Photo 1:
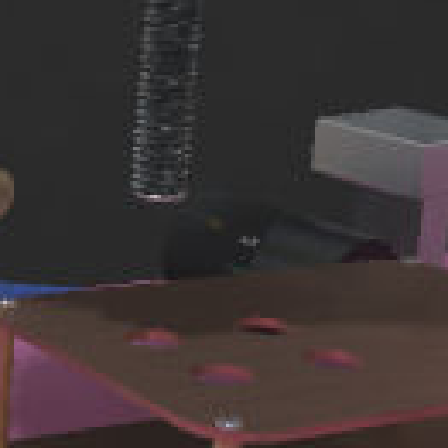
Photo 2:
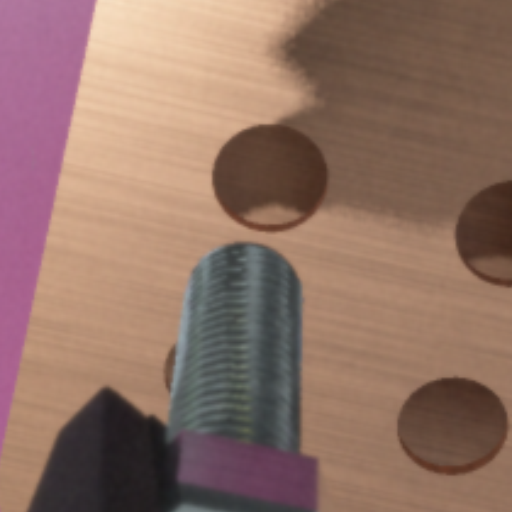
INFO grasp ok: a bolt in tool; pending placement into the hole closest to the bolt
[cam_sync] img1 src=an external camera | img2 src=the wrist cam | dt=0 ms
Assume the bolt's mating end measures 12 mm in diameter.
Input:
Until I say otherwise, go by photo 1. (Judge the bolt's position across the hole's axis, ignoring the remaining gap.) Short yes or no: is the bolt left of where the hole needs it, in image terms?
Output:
Yes
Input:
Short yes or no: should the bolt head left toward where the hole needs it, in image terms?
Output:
No
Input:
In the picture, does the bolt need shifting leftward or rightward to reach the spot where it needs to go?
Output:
It needs shifting rightward.
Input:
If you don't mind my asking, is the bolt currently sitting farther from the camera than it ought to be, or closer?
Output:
closer
